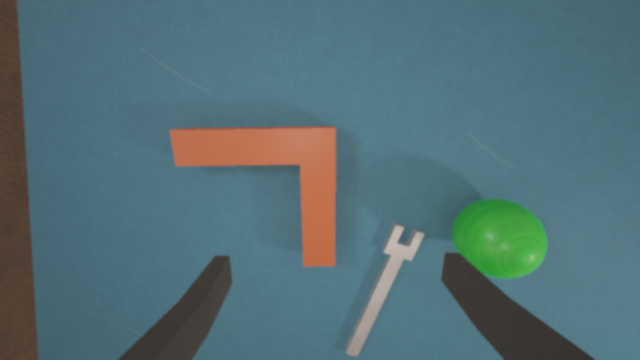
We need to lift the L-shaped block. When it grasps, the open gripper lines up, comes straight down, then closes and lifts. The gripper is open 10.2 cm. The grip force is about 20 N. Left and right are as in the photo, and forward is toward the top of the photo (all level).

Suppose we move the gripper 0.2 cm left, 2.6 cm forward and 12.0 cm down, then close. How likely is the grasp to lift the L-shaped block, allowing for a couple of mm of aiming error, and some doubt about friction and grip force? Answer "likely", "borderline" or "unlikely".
borderline
